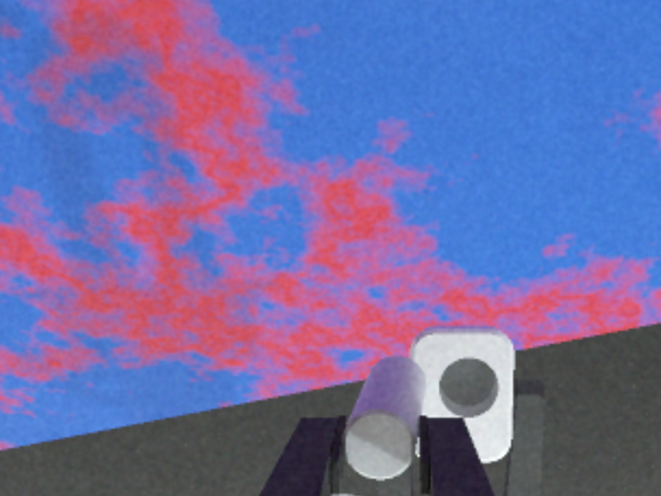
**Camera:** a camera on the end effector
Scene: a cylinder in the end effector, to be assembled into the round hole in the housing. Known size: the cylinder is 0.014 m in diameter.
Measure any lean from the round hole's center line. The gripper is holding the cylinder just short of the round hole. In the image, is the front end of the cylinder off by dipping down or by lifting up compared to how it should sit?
up

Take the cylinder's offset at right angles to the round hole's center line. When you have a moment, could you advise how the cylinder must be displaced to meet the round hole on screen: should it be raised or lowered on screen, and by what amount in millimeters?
Lowered, 2 mm

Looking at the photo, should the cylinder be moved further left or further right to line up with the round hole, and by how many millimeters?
Further right, 17 mm

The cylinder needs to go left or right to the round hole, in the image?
Right

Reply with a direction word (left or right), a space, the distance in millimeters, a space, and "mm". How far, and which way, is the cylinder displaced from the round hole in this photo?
left 17 mm
